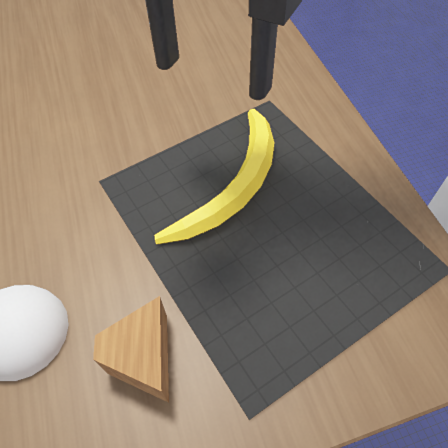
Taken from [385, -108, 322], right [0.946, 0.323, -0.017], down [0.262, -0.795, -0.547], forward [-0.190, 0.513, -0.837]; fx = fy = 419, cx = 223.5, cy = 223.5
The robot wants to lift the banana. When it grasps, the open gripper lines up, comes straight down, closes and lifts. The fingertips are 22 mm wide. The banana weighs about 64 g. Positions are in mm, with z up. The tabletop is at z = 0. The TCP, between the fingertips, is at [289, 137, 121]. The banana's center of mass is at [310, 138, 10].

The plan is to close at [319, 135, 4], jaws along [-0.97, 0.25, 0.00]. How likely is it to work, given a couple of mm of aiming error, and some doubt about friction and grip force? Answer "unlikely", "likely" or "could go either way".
likely

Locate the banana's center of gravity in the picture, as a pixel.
[238, 177]
